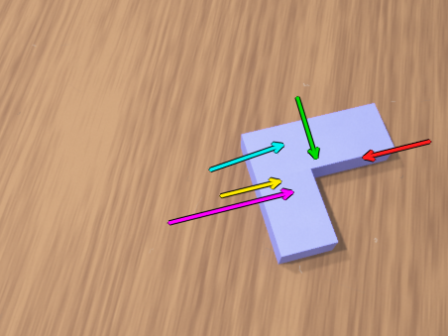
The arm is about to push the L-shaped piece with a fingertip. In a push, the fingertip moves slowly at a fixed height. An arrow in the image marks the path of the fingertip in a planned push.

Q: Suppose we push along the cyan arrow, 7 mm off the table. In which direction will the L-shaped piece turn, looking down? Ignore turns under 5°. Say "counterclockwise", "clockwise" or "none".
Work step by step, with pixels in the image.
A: The push goes from (210, 169) to (282, 145).
In the image, it goes mostly right.
The center of mass is at (308, 170).
The push's line passes above the center of mass.
Pushing right, above the center of mass, turns it clockwise.
Answer: clockwise
